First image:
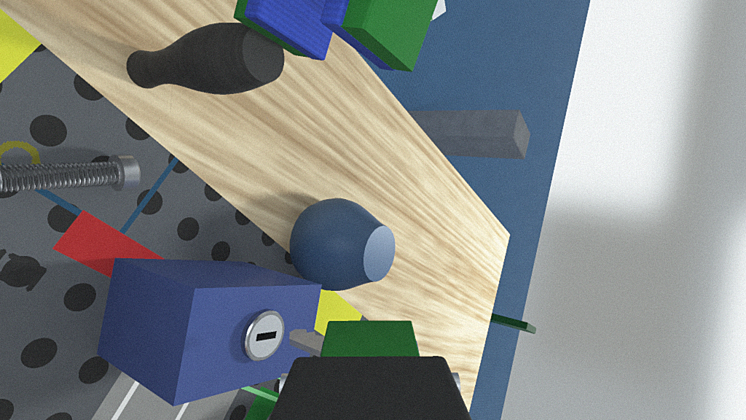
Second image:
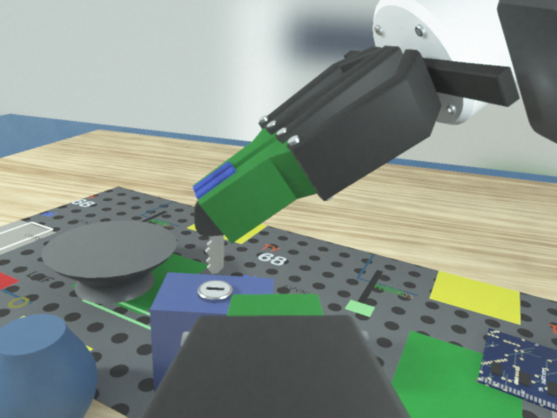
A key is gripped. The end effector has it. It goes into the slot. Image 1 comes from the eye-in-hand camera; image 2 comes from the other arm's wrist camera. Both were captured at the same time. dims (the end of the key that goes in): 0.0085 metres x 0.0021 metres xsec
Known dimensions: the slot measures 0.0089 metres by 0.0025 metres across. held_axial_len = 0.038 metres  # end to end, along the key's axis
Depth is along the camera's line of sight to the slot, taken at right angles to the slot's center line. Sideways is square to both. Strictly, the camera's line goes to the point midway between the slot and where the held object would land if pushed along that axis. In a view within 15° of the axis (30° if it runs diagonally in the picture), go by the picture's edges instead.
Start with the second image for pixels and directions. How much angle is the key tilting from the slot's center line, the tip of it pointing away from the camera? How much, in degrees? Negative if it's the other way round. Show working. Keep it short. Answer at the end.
If it were straight, the key would be seen about 60° from end-on
It's seen about 60° from end-on
Its back end leans 60 - 60 = 0°
=> 0

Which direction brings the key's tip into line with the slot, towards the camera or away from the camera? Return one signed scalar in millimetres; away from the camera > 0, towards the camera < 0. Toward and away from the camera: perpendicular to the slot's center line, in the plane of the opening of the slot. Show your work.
The second image: tip at [214, 272], slot at [215, 288]
The first image: tip at [292, 333], slot at [266, 336]
Let g be the gap along the axis, d the offset away from the second image's camera, and s the offset to the right in the second image
s ≈ -0.5 mm
In the second image it looks 7.7 mm out along the axis: 0.85 g + 0.53 d = 7.7
In the first image it looks -3.8 mm across the axis (down is positive): 0.86 d + 0.5 s = -3.8
Solving: g = 11.6 mm, d = -4.1 mm
=> 4.1

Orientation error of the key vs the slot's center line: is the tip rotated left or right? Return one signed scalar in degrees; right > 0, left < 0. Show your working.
Tip at [214, 272]
20 mm back along its center line: [214, 234]
If it were straight, that would be at [214, 234]
The difference has a component of 0.0 px right
At about 2.2 px/mm, that's 0.0 / 2.2 = 0.0 mm
Its back end leans asin(0.0 / 20) = 0° that way
=> 0

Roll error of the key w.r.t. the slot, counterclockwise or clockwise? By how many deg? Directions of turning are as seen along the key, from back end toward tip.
counterclockwise, 17°
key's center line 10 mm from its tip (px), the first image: [315, 342]
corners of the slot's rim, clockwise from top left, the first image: [257, 333], [276, 330], [275, 338], [255, 341]
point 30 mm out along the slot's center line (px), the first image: [333, 364]
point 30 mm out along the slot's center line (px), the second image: [215, 233]
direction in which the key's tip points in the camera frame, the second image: [-0.06, 0.93, 0.37]
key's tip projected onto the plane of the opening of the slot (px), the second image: [214, 293]
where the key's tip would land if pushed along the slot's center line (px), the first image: [268, 323]
